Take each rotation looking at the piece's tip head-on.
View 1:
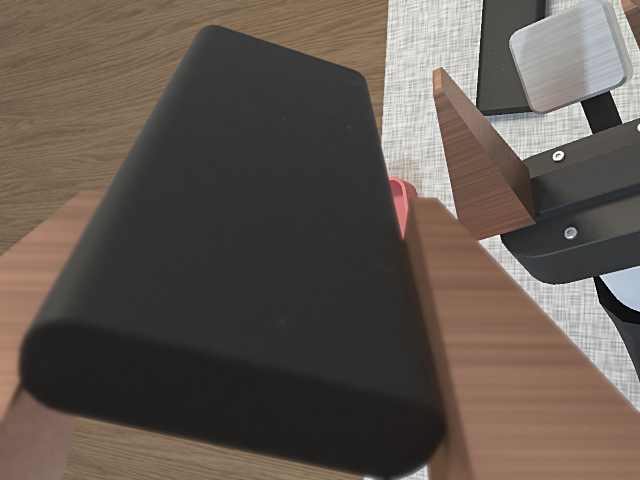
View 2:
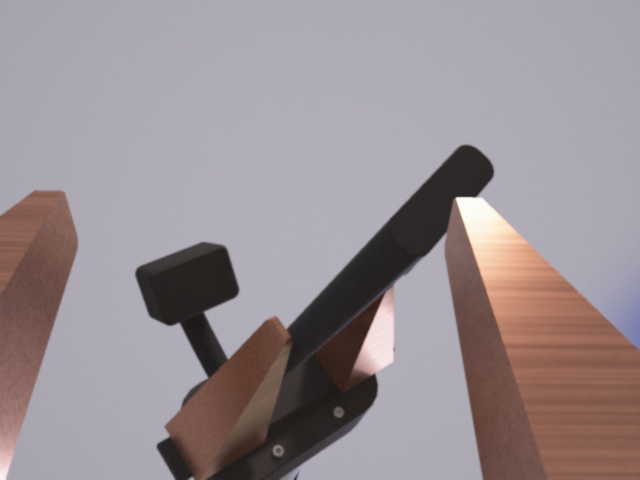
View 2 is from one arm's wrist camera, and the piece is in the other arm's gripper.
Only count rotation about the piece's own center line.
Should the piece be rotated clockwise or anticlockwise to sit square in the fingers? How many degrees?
Clockwise, 17°
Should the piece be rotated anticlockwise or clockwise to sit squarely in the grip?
Clockwise
